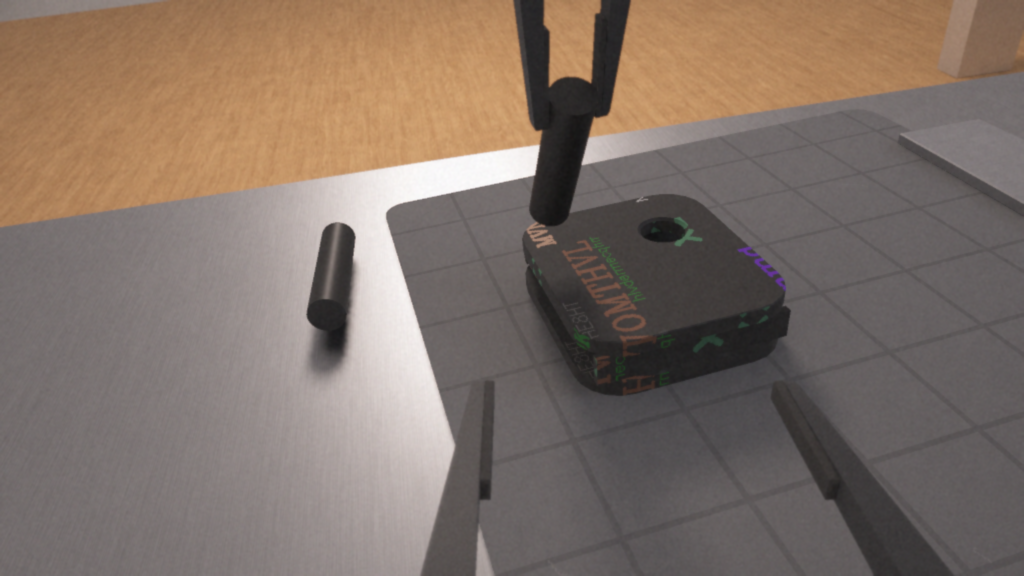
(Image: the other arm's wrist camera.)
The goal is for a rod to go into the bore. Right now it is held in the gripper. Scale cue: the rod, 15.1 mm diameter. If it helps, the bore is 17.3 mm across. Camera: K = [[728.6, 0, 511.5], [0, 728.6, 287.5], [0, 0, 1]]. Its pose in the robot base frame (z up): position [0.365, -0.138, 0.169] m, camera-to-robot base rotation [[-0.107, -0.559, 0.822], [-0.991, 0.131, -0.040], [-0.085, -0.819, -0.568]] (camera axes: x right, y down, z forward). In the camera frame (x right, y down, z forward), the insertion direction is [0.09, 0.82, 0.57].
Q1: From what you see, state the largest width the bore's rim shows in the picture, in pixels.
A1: 46
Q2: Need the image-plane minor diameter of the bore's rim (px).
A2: 23
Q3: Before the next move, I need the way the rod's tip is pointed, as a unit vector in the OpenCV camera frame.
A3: [-0.07, 0.47, 0.88]
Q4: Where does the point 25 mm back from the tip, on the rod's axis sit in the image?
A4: x=558, y=167
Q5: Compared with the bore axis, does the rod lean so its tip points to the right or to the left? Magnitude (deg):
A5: 11° left
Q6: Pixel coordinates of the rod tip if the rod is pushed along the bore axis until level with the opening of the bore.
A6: x=551, y=246
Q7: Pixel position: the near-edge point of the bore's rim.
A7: x=664, y=241
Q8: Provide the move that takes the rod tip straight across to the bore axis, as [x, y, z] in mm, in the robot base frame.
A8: [1.6, -43.6, 0.0]
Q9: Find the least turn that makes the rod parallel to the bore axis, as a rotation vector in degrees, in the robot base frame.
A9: [-6, 28, 0]
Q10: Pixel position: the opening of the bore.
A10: x=662, y=229
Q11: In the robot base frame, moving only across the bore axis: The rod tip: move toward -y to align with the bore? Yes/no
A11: Yes
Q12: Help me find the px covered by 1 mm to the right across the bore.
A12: 2.6
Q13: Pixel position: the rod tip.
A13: x=549, y=209
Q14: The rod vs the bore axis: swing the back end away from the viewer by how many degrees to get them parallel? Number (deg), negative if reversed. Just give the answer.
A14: 27
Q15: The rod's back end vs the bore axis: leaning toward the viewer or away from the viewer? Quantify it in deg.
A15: 27° toward
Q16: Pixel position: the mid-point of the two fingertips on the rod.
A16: x=569, y=120
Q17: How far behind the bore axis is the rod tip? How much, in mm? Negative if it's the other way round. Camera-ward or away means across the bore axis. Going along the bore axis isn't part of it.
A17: -11
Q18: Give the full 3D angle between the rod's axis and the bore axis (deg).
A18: 29
